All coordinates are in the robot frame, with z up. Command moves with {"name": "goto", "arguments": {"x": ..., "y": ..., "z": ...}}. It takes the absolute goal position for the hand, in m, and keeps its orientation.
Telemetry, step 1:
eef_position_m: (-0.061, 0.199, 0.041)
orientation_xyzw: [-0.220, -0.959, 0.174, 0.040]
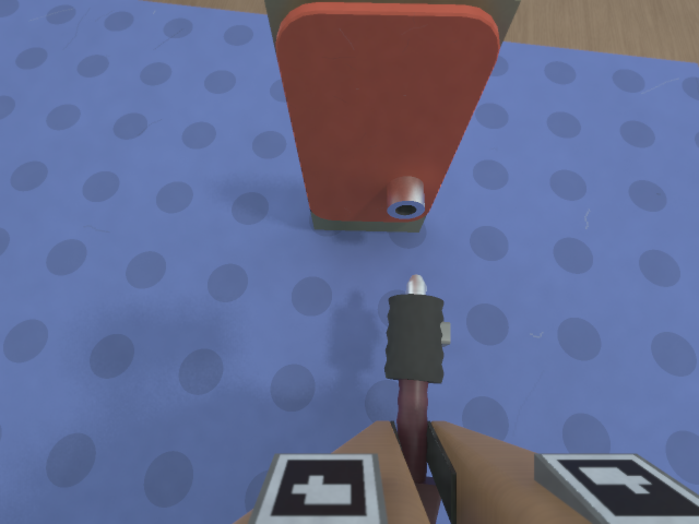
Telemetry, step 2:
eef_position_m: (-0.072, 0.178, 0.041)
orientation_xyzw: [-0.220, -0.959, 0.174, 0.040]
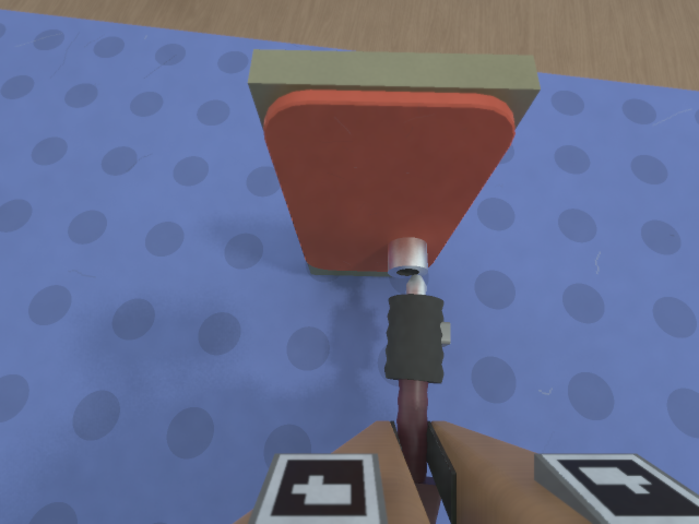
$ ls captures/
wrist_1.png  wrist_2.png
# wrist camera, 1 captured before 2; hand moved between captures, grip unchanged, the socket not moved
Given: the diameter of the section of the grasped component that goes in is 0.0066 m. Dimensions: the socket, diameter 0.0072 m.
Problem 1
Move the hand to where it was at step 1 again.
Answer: {"name": "goto", "arguments": {"x": -0.061, "y": 0.199, "z": 0.041}}

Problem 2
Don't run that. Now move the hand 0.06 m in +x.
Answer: {"name": "goto", "arguments": {"x": -0.012, "y": 0.178, "z": 0.041}}
